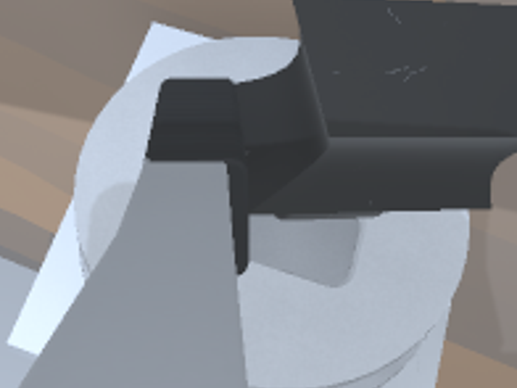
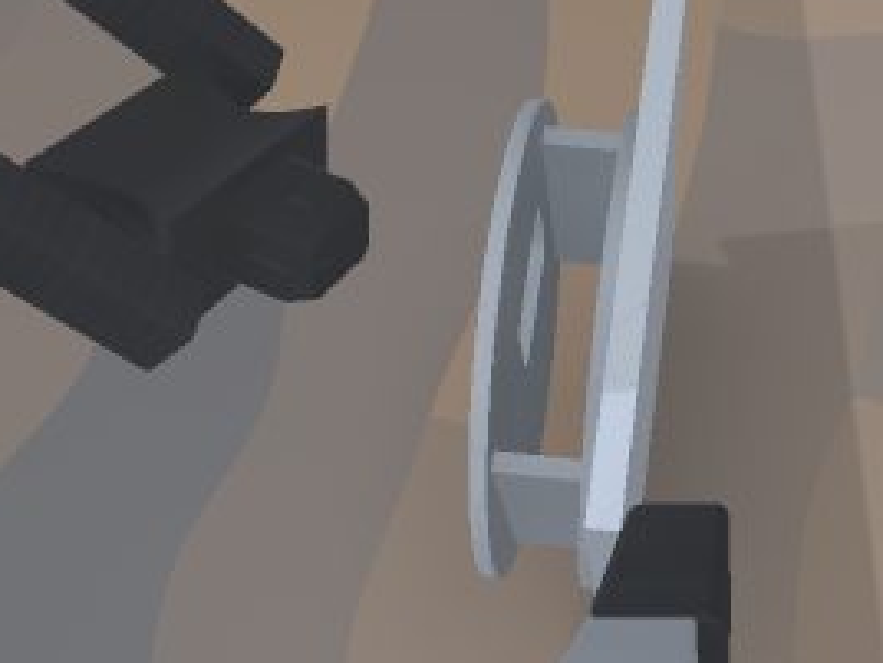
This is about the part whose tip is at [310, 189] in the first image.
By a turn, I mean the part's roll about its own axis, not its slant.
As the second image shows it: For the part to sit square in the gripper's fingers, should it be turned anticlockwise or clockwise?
Anticlockwise
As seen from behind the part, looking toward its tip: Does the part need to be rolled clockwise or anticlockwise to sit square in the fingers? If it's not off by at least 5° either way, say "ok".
Clockwise
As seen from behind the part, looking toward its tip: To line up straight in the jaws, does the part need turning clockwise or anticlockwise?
Clockwise
